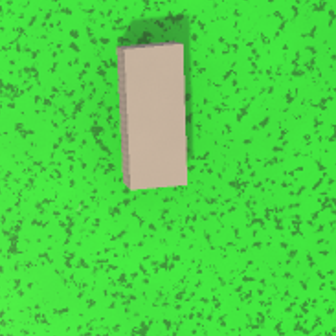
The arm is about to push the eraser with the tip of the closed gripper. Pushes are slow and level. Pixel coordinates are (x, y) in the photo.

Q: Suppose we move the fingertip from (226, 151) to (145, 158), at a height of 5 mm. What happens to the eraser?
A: It slides, and turns clockwise by about 35° (seen from above).
